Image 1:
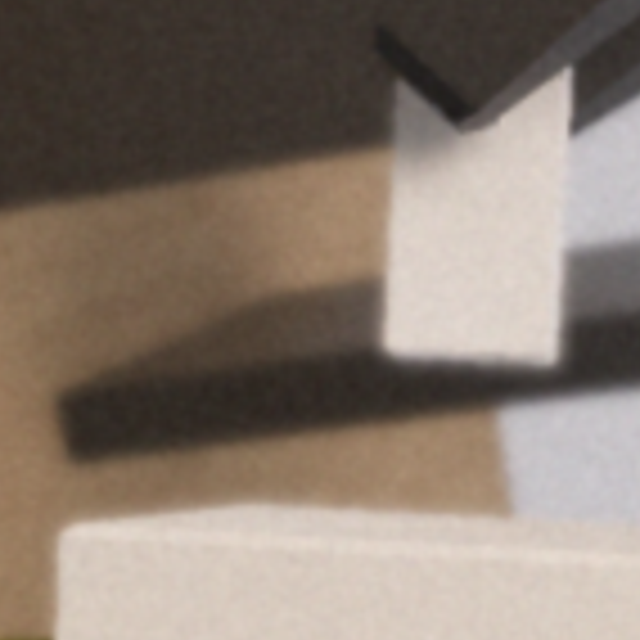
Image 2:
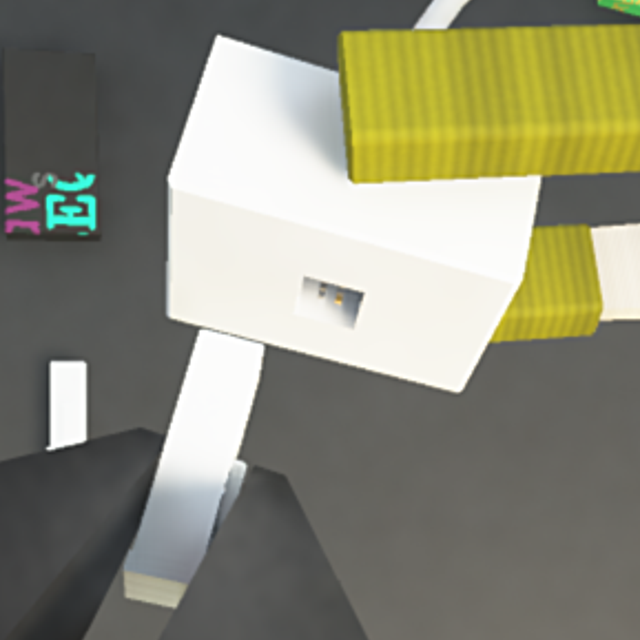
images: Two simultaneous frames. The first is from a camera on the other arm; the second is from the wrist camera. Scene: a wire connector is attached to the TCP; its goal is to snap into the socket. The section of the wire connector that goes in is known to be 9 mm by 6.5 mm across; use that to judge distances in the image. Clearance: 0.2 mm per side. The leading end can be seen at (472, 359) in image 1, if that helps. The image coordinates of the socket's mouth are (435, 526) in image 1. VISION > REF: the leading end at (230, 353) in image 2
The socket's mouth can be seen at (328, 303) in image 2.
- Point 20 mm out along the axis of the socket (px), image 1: (452, 137)
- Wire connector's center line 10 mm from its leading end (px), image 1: (481, 178)
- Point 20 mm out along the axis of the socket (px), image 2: (285, 467)
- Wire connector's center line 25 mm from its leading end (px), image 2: (165, 576)
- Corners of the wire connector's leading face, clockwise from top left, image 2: (201, 327), (264, 343), (258, 377), (199, 362)
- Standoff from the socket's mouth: 0.91 cm
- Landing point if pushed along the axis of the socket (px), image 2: (252, 280)
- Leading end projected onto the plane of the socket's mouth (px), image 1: (464, 521)
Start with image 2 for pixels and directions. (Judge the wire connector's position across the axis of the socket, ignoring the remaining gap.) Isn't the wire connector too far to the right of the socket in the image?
No
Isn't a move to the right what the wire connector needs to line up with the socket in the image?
Yes
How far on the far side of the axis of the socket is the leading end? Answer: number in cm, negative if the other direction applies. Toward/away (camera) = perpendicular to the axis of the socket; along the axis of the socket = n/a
-0.03
